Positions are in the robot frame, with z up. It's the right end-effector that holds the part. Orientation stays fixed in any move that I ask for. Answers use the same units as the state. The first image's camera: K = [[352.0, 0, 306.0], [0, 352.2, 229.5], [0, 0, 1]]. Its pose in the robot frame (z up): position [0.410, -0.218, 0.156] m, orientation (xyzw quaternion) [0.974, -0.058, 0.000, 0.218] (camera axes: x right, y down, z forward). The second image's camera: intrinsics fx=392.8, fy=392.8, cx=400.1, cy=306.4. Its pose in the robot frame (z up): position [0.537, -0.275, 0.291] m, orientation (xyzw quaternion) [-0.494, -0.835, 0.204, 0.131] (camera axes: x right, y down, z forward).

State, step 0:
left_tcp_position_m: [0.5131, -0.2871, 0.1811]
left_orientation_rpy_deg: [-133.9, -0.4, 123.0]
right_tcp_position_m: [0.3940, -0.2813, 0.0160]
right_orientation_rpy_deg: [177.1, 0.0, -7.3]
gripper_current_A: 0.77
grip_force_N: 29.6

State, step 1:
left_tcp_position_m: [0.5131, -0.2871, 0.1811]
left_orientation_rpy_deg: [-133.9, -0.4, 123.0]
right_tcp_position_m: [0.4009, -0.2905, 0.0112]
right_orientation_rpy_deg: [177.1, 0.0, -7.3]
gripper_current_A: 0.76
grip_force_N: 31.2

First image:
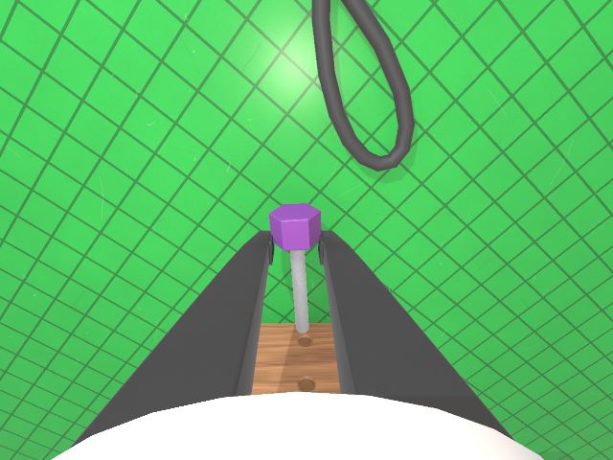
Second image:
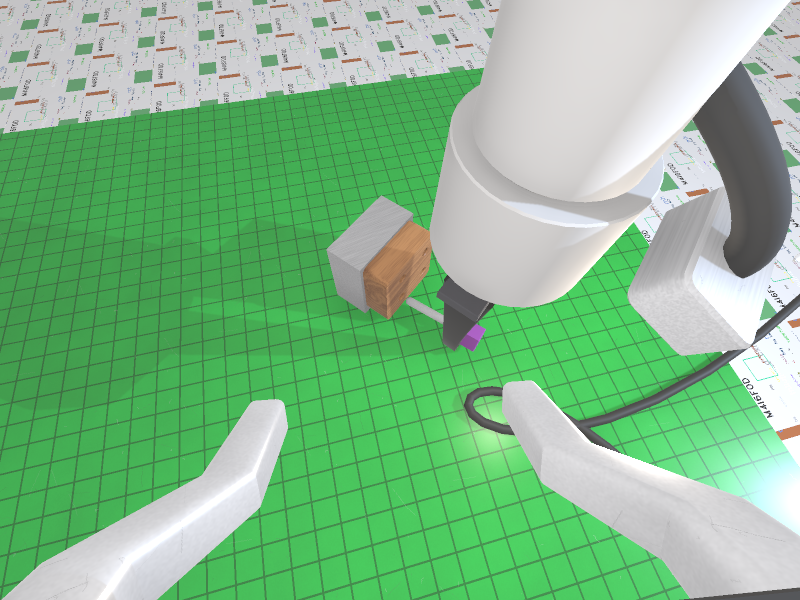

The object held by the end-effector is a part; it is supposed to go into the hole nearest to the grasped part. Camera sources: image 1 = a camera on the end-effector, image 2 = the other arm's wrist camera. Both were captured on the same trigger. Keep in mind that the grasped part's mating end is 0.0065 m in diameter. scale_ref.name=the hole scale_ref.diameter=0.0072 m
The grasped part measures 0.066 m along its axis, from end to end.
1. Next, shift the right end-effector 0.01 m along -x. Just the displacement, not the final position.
[-0.0100, 0.0000, 0.0000]

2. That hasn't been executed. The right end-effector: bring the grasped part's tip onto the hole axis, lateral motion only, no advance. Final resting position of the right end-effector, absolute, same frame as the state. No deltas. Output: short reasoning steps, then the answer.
Now at [0.4009, -0.2905, 0.0112]
Move by [0.0013, -0.0002, 0.0025]
x: 0.4009 + 0.0013 = 0.4022
y: -0.2905 - 0.0002 = -0.2907
z: 0.0112 + 0.0025 = 0.0137
=> [0.4022, -0.2907, 0.0137]
